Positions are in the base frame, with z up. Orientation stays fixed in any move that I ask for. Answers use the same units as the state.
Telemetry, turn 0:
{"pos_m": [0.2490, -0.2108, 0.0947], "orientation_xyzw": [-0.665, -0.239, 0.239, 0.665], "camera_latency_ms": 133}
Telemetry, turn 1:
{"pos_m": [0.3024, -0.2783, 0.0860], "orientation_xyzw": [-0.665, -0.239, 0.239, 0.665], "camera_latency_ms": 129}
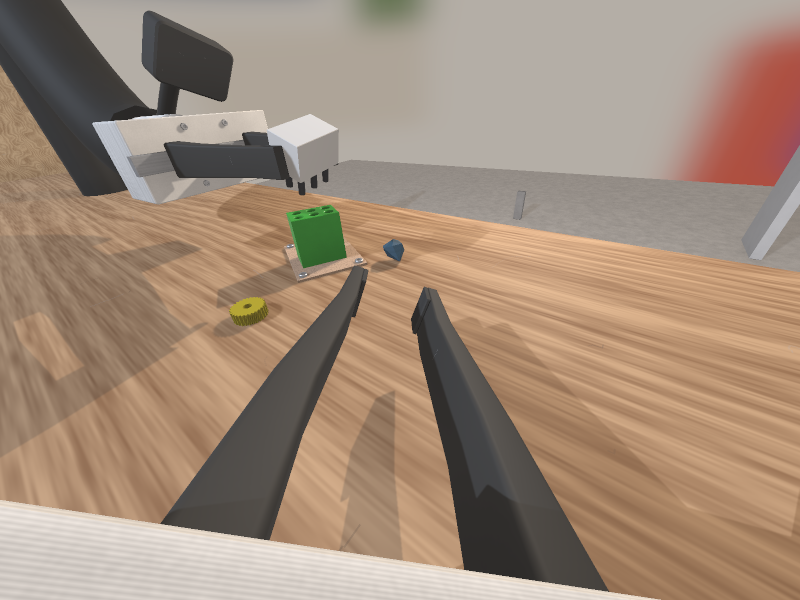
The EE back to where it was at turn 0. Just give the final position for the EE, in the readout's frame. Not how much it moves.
[0.2490, -0.2108, 0.0947]

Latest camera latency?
129 ms
